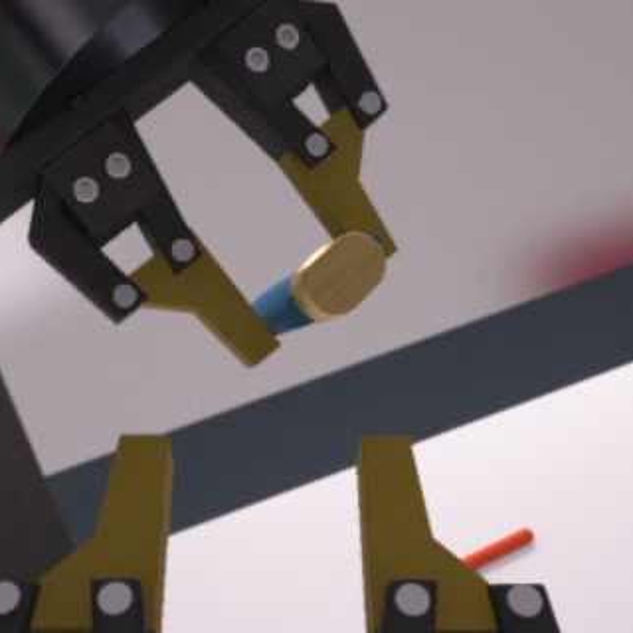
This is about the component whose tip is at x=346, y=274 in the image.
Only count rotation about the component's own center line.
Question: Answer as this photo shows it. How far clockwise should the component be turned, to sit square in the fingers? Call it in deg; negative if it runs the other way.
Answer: 5
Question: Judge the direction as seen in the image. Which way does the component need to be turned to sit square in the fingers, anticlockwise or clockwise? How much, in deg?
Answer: 5° clockwise
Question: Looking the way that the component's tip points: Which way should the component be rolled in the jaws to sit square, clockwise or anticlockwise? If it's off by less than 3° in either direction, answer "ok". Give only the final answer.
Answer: Anticlockwise
